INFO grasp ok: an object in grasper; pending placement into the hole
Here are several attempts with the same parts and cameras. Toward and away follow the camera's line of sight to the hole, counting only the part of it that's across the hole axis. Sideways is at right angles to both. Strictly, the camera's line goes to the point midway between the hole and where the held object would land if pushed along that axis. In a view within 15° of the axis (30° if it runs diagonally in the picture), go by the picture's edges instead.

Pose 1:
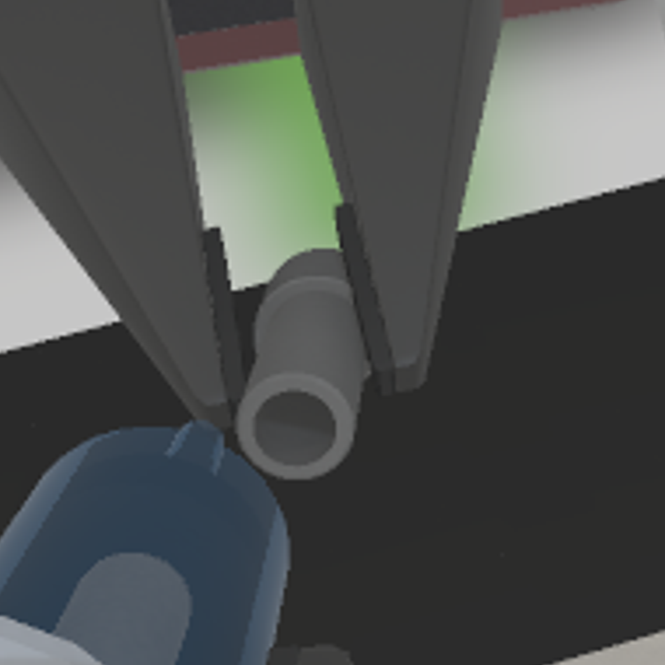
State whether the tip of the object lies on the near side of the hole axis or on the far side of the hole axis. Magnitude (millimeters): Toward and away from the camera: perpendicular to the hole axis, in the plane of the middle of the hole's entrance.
Far side, 4.0 mm
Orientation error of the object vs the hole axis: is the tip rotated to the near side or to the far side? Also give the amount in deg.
Far side, 6 degrees
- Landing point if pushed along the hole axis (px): [200, 441]
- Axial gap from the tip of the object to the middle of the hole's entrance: 0.4 mm

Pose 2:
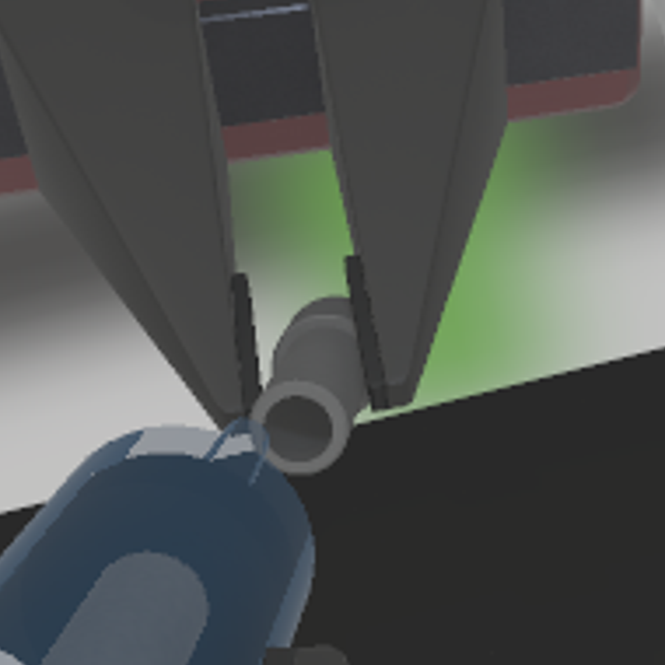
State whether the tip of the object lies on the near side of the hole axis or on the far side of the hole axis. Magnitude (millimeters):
Near side, 6.4 mm
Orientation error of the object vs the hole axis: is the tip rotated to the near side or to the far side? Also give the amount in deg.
0 degrees
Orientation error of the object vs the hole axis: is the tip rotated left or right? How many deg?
0 degrees
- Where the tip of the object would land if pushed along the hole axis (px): [290, 363]
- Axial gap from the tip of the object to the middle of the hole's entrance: 25.1 mm

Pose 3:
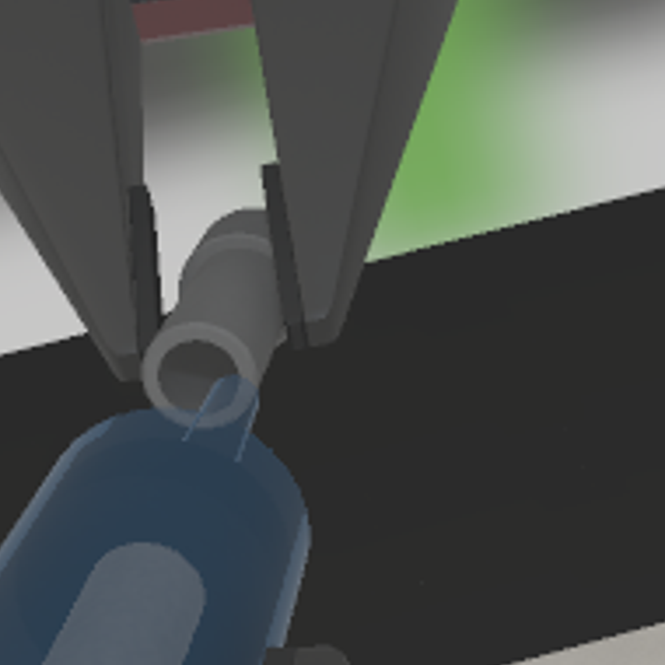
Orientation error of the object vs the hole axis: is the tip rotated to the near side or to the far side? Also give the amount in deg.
0 degrees
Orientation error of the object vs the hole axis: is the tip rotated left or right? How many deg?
0 degrees
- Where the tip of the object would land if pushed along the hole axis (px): [243, 379]
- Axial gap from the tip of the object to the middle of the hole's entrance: 4.1 mm

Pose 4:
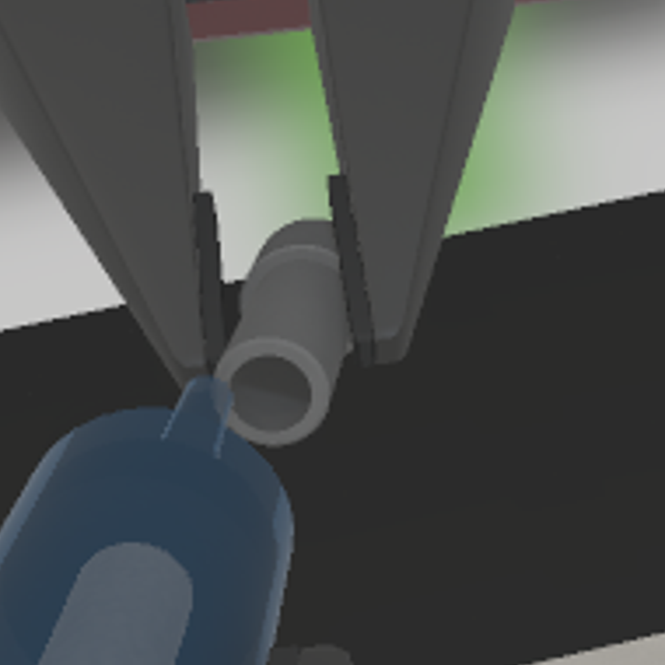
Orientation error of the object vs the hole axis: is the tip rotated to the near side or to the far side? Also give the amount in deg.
Far side, 1 degree
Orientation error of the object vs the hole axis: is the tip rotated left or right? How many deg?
Left, 2 degrees
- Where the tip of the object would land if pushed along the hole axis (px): [210, 392]
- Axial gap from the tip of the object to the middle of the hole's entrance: 1.2 mm

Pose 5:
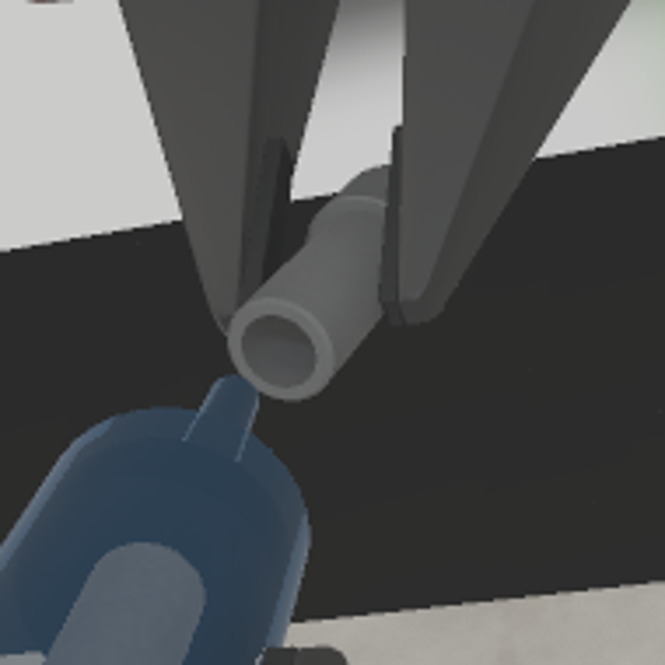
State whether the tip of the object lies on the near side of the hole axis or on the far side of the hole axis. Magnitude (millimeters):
Far side, 2.3 mm
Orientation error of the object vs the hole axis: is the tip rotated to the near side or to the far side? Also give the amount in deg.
Far side, 14 degrees
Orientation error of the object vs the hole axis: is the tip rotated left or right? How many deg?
Left, 8 degrees
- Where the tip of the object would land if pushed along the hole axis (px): [264, 365]
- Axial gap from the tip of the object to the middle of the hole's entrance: 6.4 mm

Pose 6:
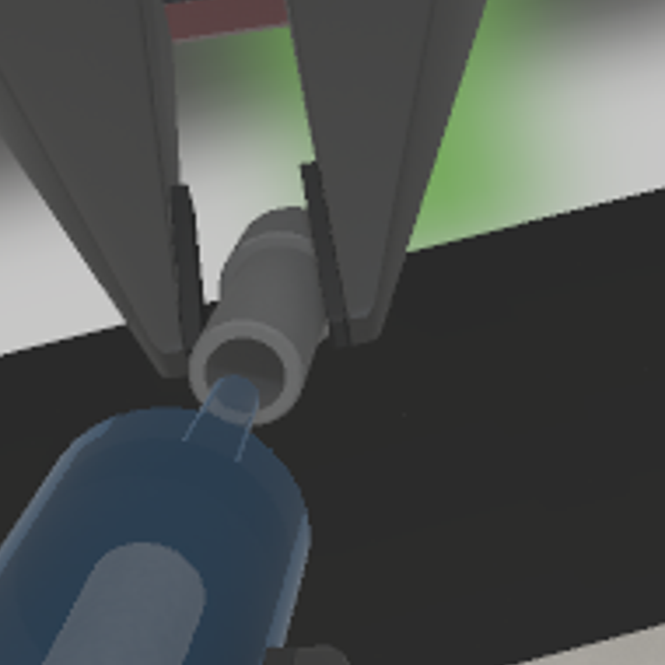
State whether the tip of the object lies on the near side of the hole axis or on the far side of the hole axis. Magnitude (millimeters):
0.0 mm
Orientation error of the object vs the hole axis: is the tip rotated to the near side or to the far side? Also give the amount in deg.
0 degrees
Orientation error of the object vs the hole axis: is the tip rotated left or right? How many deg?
0 degrees
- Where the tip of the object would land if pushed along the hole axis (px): [245, 375]
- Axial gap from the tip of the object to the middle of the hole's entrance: 5.2 mm

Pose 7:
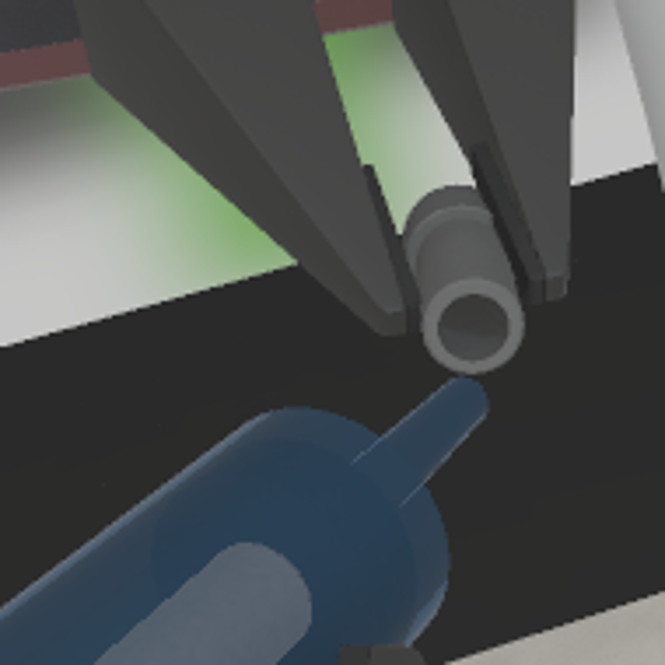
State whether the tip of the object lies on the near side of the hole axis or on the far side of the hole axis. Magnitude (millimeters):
Near side, 3.4 mm
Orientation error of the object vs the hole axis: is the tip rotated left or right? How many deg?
Right, 28 degrees
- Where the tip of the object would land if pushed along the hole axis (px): [451, 300]
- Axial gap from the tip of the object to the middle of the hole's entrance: 26.1 mm

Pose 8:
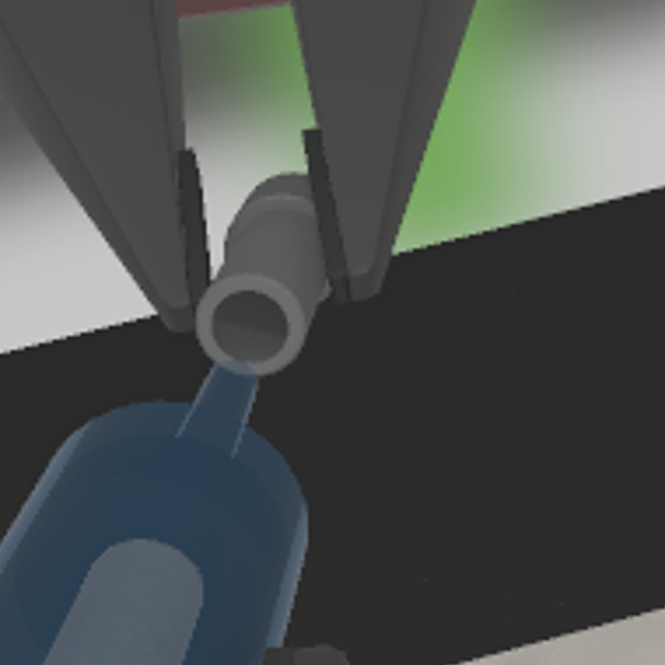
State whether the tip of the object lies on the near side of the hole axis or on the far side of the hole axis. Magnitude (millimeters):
Far side, 0.2 mm
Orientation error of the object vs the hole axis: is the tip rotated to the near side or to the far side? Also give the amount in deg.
Near side, 2 degrees
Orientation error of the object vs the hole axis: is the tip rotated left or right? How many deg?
Left, 1 degree
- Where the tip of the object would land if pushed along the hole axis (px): [256, 332]
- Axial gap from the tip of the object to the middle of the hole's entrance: 12.3 mm
